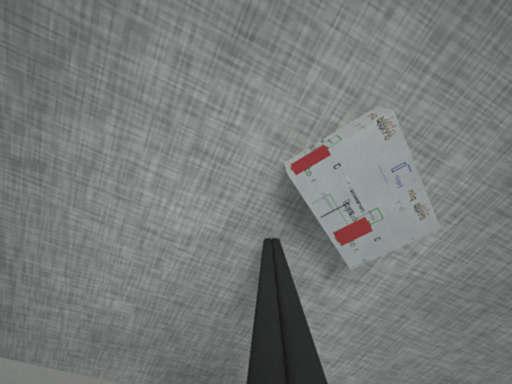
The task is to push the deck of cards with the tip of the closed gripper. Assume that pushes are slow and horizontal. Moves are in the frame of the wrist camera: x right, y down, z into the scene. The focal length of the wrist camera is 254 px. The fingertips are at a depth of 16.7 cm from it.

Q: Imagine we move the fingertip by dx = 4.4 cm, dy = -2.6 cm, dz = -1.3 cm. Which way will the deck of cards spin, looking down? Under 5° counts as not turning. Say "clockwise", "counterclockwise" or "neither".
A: neither

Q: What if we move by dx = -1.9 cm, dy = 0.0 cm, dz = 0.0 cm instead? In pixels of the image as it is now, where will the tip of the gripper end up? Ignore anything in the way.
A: (242, 241)
